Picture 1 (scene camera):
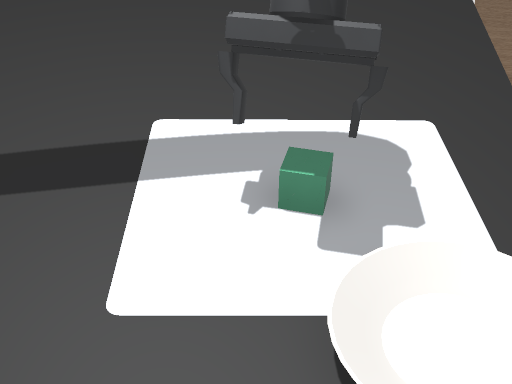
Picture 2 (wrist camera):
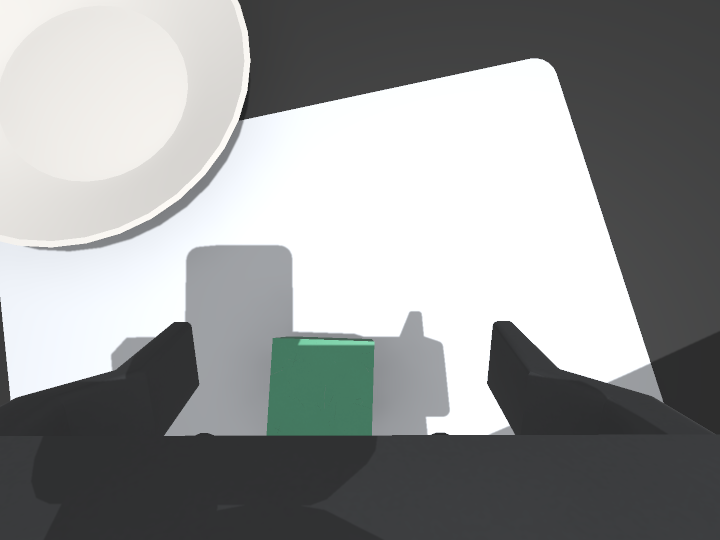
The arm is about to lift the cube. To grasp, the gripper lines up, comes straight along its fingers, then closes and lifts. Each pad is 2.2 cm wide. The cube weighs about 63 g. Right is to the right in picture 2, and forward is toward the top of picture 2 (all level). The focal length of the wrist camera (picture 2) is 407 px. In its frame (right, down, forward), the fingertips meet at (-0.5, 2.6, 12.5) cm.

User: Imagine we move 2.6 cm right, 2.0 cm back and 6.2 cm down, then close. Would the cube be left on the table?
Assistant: Yes.

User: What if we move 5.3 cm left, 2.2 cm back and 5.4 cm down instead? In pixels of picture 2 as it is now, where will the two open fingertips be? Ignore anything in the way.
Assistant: (120, 399) and (329, 399)

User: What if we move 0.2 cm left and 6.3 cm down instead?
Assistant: (245, 346) and (441, 346)

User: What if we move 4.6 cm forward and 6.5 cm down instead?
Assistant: (255, 249) and (442, 248)

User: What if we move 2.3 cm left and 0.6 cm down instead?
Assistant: (131, 353) and (411, 352)
